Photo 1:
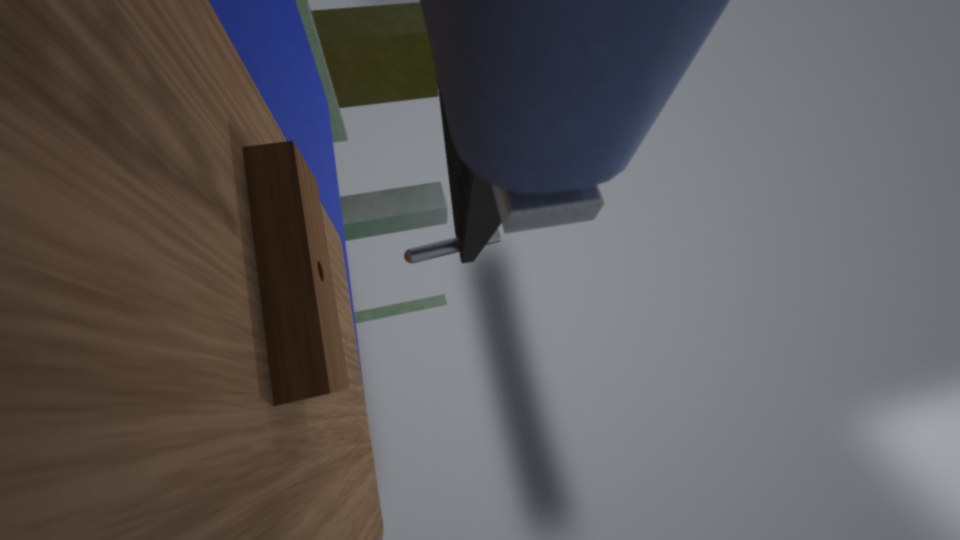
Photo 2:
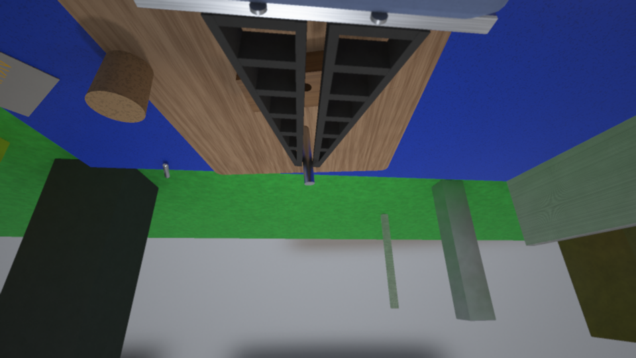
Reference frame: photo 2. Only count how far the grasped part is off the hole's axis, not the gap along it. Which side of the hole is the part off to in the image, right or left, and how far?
Left, 1 mm
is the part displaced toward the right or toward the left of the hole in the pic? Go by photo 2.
toward the left
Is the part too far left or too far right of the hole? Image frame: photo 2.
left
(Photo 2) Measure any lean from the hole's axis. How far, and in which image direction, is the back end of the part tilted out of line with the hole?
4.8° to the right
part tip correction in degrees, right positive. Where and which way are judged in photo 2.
4.8
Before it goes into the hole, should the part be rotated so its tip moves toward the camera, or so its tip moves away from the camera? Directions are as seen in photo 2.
It should be rotated so its tip moves away from the camera.
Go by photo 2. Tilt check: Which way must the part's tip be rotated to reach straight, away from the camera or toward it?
The tip must be rotated 2.0° away from the camera.
